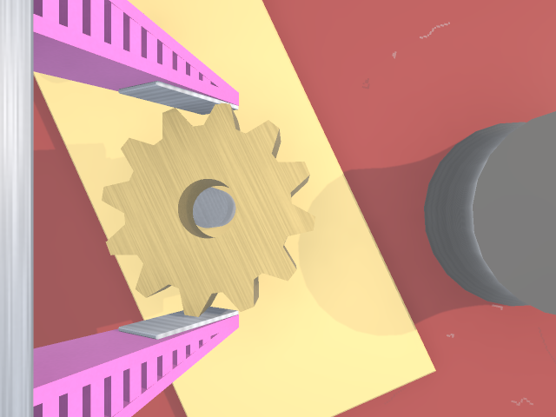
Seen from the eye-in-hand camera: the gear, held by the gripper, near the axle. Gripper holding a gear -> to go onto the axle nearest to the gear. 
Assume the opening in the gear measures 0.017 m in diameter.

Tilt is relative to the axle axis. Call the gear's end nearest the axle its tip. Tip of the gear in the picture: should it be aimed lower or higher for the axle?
higher
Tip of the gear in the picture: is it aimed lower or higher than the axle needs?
lower
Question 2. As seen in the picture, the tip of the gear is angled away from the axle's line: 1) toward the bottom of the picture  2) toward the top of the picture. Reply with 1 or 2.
1
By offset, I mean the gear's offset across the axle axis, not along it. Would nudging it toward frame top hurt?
No
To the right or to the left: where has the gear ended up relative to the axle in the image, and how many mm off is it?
To the right, 4.3 mm
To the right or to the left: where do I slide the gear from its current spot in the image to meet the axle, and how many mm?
To the left, 4.3 mm
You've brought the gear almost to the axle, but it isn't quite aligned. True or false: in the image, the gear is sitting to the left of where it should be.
False
